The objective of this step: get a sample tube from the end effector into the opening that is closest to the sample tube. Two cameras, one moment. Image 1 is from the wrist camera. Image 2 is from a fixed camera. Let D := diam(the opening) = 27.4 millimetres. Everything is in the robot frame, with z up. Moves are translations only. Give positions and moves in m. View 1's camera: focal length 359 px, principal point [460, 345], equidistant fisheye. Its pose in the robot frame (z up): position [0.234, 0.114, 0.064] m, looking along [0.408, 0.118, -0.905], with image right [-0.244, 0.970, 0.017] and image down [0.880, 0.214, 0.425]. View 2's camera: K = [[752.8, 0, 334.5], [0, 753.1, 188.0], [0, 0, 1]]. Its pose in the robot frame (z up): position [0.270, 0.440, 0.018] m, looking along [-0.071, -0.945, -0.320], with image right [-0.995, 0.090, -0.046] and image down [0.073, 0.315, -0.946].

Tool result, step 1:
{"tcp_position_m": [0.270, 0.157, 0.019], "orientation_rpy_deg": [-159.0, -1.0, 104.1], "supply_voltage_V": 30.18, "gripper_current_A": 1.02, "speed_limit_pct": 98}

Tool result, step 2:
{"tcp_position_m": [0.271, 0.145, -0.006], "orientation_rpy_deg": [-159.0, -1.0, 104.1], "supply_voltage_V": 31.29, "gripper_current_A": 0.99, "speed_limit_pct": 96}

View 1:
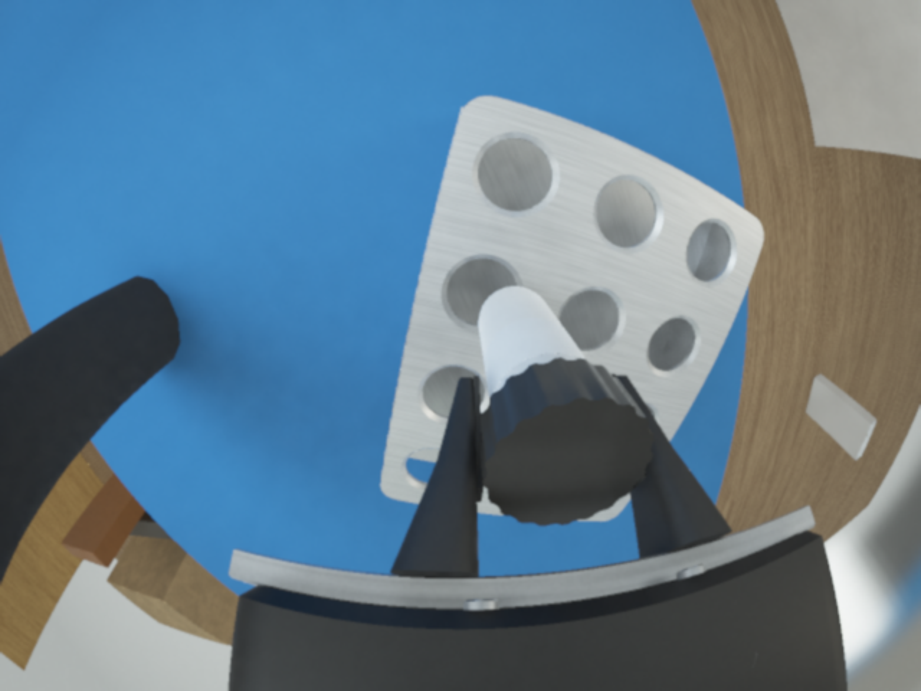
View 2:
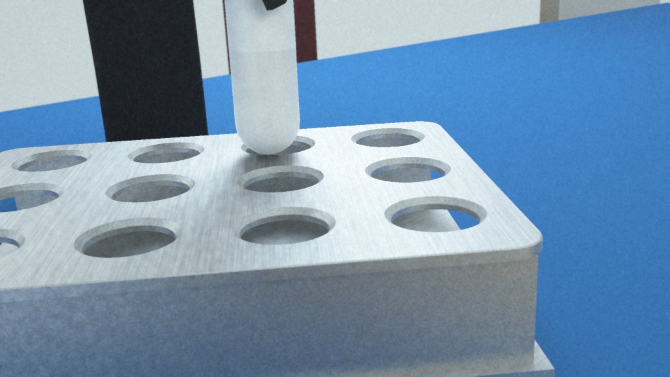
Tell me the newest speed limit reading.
96%
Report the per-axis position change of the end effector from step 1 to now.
[0.001, -0.012, -0.025]
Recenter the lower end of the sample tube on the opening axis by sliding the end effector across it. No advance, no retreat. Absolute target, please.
[0.267, 0.133, -0.006]
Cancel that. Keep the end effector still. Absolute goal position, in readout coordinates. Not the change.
[0.271, 0.145, -0.006]
